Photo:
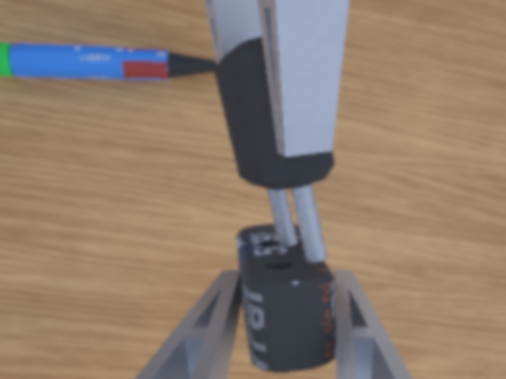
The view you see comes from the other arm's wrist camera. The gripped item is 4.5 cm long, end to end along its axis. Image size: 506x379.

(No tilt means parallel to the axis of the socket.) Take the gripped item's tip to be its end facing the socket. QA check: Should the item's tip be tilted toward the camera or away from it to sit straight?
The tip should be tilted 2° away from the camera.

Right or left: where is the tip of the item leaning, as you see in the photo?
right

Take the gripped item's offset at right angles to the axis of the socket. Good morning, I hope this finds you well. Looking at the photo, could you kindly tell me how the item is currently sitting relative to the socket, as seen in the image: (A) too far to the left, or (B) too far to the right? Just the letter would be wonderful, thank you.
B

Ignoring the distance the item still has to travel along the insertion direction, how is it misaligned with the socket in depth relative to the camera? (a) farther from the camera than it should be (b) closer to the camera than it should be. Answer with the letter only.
b

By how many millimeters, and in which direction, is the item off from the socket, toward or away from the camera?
8 mm toward the camera
